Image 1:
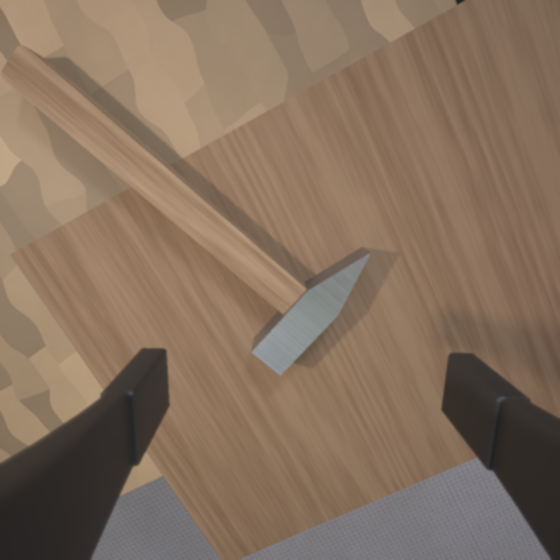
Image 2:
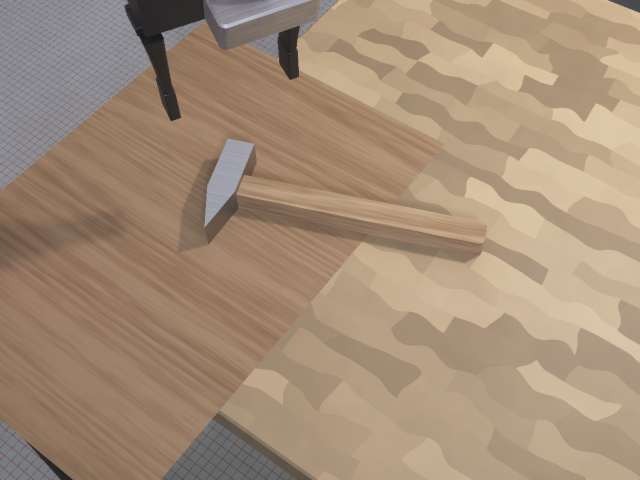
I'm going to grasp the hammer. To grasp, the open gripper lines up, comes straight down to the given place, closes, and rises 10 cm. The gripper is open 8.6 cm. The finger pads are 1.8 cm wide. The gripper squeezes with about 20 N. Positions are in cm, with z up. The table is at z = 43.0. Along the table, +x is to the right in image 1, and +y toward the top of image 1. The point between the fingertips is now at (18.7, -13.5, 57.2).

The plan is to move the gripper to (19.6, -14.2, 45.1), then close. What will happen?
It's held firmly, and lifts cleanly.

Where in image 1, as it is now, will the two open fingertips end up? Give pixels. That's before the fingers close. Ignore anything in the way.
(238, 296) and (372, 298)

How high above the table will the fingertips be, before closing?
2.1 cm

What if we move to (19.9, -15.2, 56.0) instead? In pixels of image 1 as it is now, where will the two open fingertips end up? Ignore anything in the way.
(214, 405) and (455, 408)

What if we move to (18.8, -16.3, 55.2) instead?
(189, 420) and (413, 423)
